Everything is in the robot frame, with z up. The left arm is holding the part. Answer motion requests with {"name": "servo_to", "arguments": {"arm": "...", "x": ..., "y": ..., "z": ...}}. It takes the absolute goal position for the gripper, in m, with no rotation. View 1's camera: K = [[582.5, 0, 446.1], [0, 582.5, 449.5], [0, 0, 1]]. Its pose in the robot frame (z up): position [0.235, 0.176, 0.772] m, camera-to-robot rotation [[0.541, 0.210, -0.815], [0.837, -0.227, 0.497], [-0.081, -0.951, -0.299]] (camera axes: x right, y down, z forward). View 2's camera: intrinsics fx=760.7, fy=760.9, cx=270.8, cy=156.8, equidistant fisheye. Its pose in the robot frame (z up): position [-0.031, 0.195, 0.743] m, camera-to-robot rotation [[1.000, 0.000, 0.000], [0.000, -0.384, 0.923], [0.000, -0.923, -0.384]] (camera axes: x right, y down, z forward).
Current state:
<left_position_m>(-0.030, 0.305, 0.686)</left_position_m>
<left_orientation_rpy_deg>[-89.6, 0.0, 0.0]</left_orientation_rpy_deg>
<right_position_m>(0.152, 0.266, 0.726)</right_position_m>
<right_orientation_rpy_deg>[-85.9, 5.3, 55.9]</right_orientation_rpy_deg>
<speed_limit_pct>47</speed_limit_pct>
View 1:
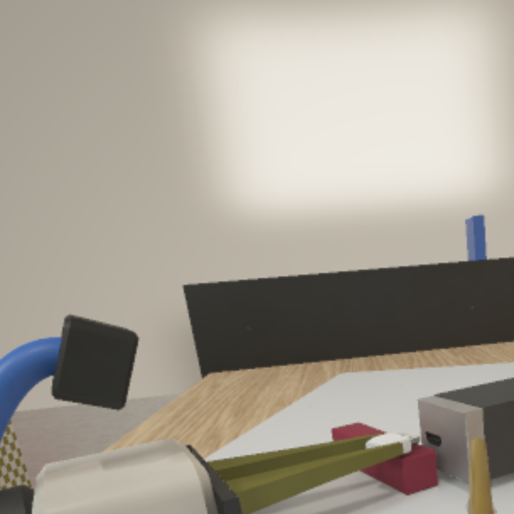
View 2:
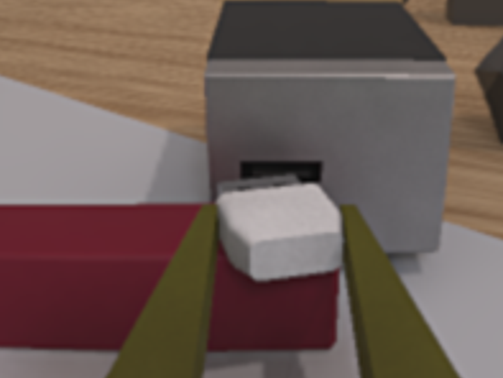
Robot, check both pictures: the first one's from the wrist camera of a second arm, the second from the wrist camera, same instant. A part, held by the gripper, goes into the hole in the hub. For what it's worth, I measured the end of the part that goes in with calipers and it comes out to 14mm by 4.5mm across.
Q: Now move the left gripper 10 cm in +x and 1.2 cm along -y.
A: {"name": "servo_to", "arguments": {"arm": "left", "x": 0.070, "y": 0.293, "z": 0.686}}
